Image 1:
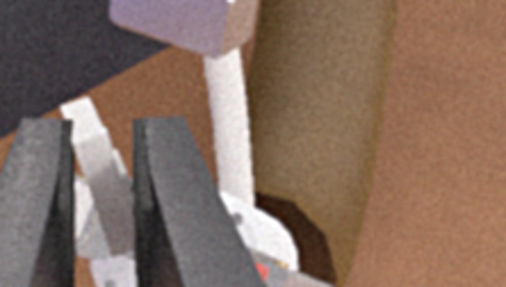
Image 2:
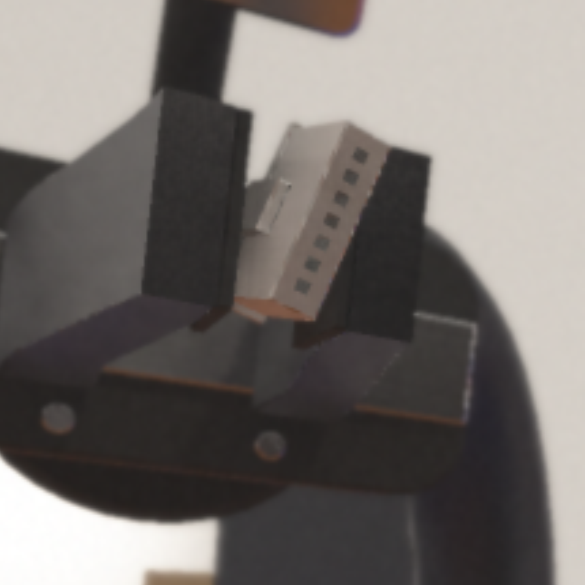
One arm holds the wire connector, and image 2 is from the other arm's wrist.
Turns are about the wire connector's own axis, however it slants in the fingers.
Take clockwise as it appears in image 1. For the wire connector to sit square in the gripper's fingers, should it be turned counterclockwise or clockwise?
Clockwise
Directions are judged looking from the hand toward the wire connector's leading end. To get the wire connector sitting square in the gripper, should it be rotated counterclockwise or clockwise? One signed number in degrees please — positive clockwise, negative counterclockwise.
16
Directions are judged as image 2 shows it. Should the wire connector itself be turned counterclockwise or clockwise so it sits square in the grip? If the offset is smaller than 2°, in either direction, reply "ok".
Counterclockwise
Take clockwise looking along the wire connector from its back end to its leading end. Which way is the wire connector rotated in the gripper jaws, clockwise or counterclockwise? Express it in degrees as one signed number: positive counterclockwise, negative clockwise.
16
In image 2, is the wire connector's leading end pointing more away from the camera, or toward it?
Toward
